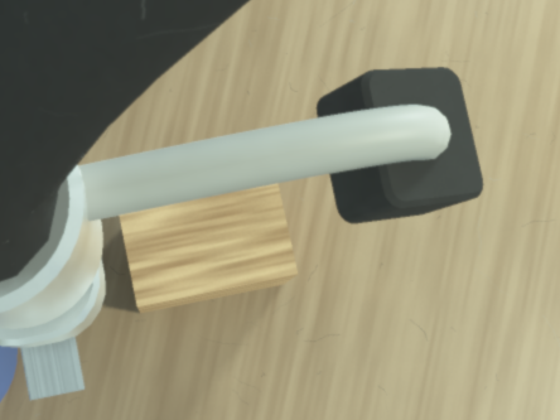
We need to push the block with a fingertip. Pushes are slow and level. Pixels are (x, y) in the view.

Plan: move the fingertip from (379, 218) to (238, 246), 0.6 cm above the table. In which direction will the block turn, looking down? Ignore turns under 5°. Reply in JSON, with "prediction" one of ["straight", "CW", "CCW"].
{"prediction": "straight"}
